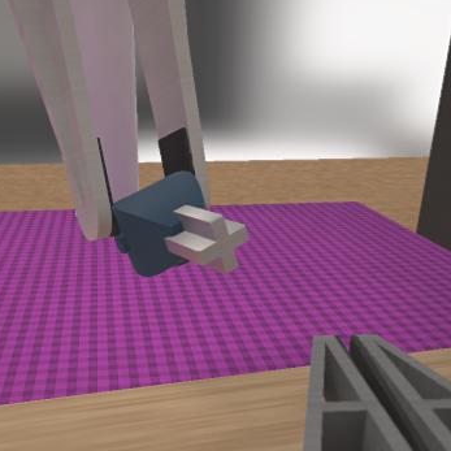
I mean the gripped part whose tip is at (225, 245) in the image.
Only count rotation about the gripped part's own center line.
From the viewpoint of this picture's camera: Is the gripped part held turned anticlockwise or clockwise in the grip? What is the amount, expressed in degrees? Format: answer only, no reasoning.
16° anticlockwise

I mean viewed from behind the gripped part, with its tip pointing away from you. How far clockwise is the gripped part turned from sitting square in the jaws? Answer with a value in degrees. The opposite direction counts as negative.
16

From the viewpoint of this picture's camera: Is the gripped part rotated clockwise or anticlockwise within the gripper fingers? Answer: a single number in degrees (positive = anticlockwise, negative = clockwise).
16
